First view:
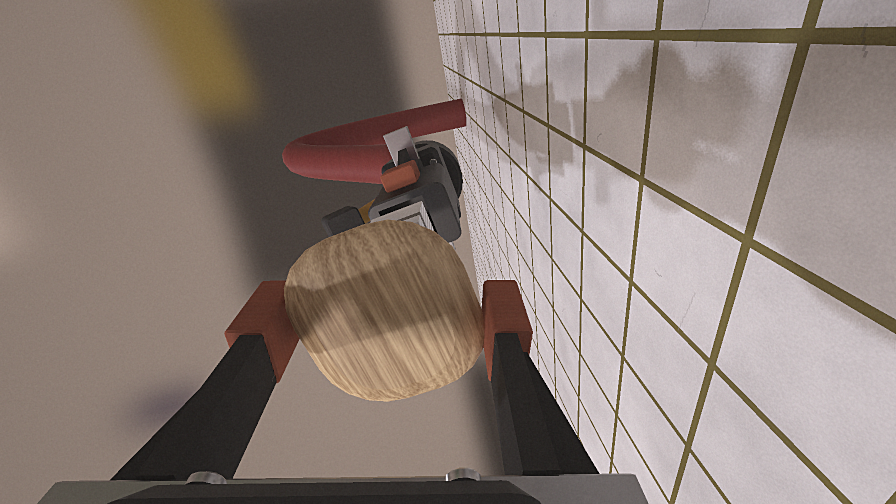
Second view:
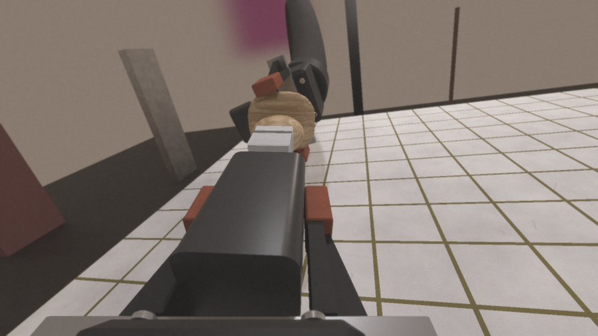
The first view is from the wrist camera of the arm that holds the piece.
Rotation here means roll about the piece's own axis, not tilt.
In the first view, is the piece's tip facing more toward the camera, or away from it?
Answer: away

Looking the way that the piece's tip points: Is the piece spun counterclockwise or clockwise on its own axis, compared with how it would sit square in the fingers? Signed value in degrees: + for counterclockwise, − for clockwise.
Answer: +21.0

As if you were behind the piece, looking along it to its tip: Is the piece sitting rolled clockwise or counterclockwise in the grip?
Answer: counterclockwise

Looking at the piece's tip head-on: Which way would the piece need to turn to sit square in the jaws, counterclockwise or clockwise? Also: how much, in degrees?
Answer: counterclockwise, 21.0°
